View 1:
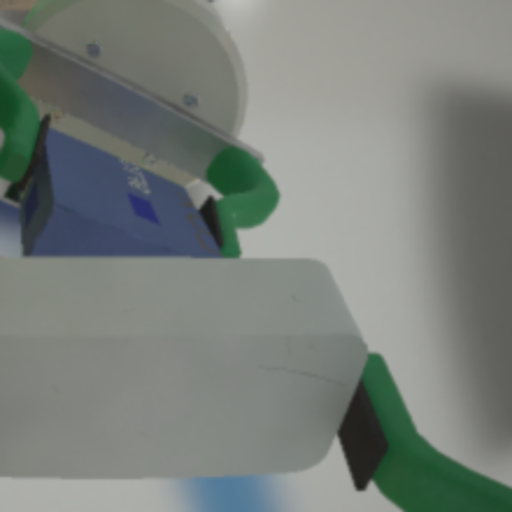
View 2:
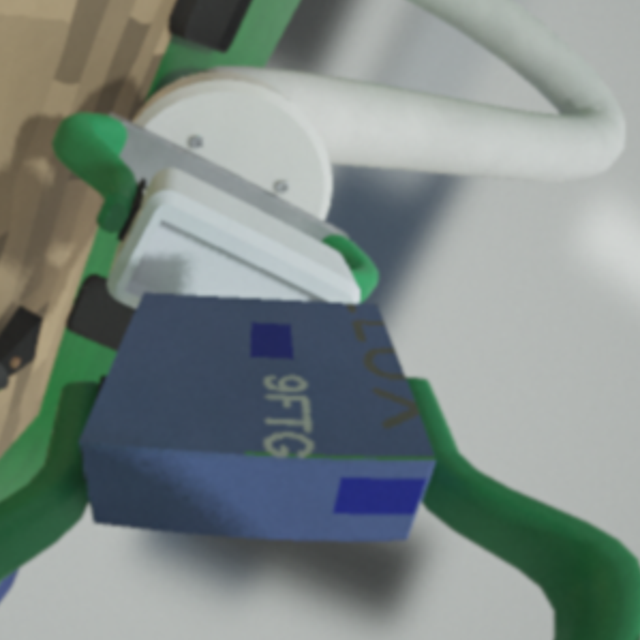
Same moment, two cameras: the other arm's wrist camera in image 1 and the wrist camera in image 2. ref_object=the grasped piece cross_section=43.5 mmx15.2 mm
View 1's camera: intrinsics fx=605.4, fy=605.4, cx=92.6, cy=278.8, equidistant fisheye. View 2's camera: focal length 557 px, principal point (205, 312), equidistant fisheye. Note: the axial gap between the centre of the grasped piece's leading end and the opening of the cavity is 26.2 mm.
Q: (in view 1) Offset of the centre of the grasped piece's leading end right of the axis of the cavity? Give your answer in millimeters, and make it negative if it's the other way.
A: -2.4
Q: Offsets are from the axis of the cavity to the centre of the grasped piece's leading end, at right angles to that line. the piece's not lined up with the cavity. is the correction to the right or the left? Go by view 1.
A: to the right
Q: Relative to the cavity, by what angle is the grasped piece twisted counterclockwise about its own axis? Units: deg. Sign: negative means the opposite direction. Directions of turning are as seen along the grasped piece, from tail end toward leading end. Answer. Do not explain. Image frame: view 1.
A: 28
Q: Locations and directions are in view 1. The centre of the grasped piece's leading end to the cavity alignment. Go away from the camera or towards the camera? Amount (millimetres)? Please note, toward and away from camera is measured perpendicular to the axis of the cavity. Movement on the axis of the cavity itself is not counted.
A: Towards, 7.8 mm
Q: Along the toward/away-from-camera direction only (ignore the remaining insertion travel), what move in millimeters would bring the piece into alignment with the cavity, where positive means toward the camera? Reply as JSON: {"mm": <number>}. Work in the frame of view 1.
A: {"mm": 7.8}
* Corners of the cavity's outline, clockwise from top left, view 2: (161, 219), (341, 307), (296, 366), (123, 290)
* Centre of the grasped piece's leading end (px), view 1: (132, 270)
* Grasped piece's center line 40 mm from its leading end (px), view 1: (105, 184)
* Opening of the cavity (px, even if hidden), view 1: (151, 322)
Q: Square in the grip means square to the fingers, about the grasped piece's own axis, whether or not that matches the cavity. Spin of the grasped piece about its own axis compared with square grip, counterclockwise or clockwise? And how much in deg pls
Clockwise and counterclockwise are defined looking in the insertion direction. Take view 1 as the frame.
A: 0 deg
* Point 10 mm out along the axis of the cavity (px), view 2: (238, 321)
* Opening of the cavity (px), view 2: (235, 299)
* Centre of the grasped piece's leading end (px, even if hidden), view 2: (258, 332)
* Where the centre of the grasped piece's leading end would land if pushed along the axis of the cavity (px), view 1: (140, 357)
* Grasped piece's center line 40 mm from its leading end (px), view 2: (255, 482)
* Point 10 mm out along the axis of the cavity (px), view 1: (147, 286)
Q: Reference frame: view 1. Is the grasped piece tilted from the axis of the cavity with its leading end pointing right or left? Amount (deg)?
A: Right, 8 deg
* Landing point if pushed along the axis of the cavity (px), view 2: (247, 269)
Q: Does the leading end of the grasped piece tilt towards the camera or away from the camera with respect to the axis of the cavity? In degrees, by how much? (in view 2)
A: Away, 5 deg
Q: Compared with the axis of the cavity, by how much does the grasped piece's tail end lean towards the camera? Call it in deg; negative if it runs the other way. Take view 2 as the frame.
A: 5
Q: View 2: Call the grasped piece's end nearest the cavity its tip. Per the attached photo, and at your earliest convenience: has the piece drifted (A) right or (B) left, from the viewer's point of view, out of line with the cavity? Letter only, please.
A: A
